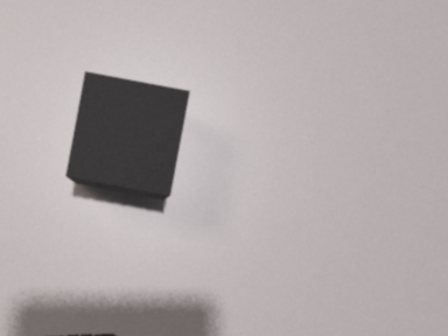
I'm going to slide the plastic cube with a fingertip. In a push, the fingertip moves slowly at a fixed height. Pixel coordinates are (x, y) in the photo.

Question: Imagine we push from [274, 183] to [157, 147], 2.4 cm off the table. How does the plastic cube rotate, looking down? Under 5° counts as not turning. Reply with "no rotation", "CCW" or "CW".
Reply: no rotation
